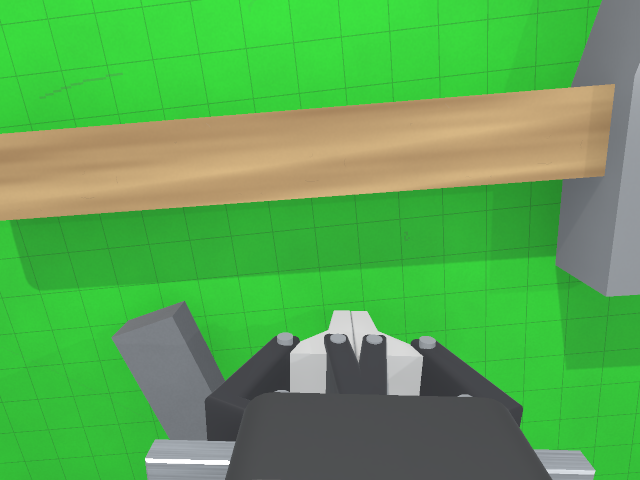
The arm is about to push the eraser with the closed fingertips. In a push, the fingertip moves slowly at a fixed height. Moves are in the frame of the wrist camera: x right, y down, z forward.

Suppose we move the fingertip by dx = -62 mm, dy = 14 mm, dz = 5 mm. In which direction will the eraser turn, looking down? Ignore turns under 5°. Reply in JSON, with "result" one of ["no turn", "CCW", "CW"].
{"result": "CCW"}
